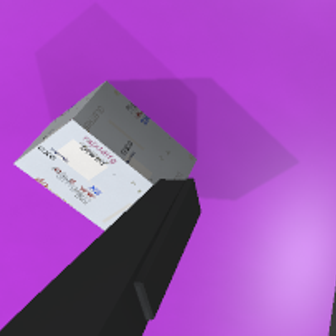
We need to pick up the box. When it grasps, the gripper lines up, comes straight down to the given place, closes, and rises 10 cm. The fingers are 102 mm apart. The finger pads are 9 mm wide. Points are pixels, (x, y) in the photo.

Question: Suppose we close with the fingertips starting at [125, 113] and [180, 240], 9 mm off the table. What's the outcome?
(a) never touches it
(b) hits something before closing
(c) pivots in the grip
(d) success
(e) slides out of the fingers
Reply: b
